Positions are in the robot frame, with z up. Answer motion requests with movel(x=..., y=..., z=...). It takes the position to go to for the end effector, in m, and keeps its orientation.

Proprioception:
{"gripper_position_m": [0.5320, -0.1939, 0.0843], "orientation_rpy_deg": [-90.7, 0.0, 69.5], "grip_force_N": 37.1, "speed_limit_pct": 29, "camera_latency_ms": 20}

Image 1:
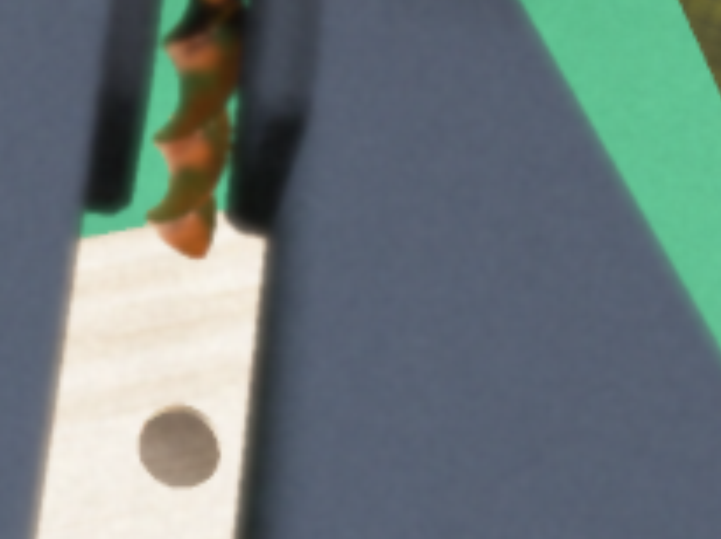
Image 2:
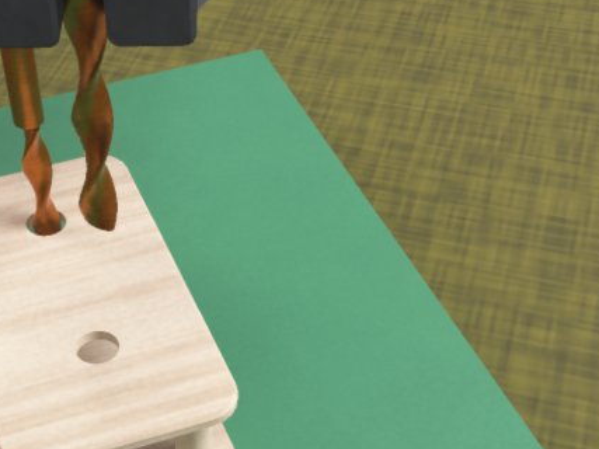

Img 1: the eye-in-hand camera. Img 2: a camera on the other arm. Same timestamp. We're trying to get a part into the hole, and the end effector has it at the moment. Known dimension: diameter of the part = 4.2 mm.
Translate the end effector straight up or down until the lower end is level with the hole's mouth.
movel(x=0.5320, y=-0.1939, z=0.0594)
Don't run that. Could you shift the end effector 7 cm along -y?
movel(x=0.5320, y=-0.2639, z=0.0843)
